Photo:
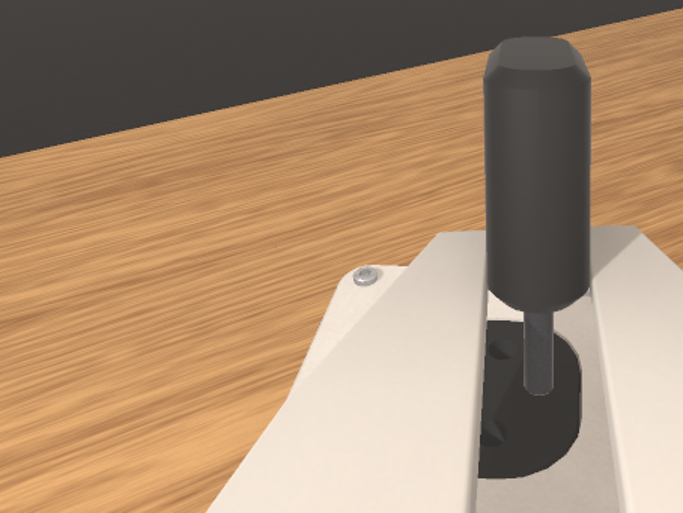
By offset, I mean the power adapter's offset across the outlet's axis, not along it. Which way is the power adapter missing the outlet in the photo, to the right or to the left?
It's missing it to the right.
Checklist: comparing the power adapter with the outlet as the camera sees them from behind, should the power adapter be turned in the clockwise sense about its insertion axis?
Yes
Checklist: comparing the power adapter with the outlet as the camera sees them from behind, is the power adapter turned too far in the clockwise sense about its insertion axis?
No
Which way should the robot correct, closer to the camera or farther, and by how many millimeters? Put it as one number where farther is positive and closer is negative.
+3.8 mm
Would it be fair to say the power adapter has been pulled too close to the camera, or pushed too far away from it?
pulled
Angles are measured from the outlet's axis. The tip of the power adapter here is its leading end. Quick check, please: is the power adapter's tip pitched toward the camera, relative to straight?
Yes
